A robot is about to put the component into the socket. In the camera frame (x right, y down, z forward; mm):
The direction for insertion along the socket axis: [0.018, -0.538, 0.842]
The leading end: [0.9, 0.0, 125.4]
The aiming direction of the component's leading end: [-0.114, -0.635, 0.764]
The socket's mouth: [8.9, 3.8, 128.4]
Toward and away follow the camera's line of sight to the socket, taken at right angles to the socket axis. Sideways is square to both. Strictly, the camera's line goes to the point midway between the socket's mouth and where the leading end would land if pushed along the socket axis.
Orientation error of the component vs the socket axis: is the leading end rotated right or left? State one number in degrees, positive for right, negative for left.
-7
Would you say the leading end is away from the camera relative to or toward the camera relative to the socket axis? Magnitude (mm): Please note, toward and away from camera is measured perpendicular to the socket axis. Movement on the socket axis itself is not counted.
toward, 5.2 mm
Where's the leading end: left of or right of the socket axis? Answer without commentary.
left
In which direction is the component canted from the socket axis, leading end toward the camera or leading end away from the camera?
toward
